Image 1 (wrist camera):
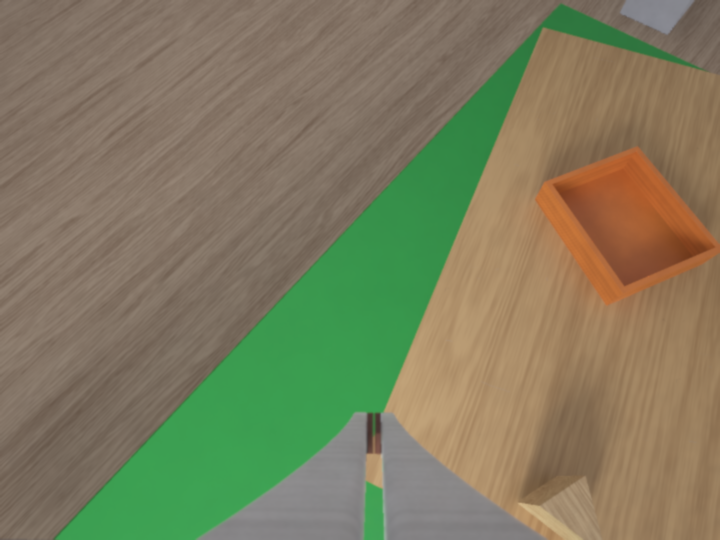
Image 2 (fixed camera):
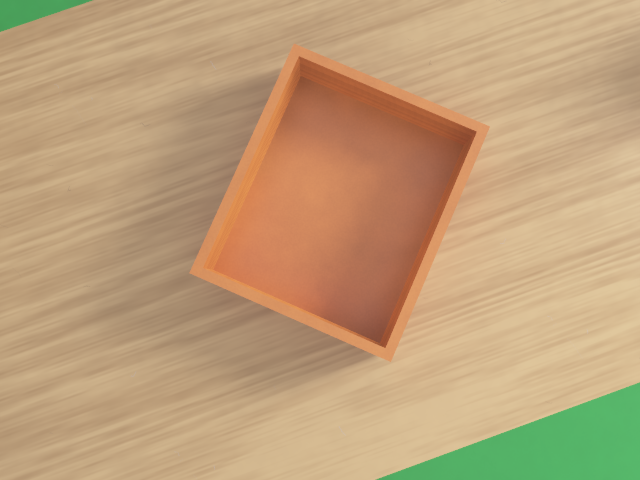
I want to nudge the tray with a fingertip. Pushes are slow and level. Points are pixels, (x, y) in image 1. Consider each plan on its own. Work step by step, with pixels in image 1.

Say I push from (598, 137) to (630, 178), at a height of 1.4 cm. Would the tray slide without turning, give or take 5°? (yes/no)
Center of mass: (620, 225)
Looking along the push, its line passes 2.9 cm left of the center of mass.
Pushing on the left turns it clockwise.
Answer: no

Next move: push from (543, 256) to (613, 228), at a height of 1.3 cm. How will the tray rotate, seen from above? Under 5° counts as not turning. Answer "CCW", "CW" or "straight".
Center of mass: (620, 225)
Looking along the push, its line passes 0.1 cm right of the center of mass.
That leaves almost no lever to turn it.
Answer: straight

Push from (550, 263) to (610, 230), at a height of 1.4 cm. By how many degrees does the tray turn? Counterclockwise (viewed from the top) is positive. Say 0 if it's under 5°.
Center of mass: (620, 225)
Looking along the push, its line passes 0.1 cm right of the center of mass.
That leaves almost no lever to turn it.
Answer: 0
